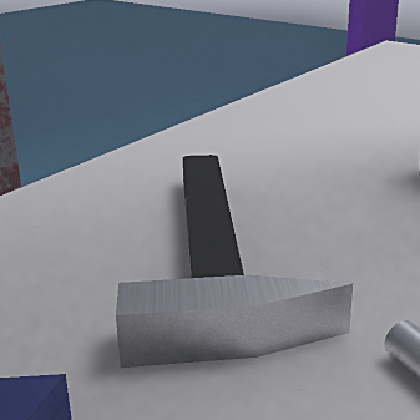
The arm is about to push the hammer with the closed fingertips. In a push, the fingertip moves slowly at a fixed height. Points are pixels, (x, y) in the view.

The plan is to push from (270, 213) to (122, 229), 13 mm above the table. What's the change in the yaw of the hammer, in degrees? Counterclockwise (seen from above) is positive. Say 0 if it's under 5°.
38
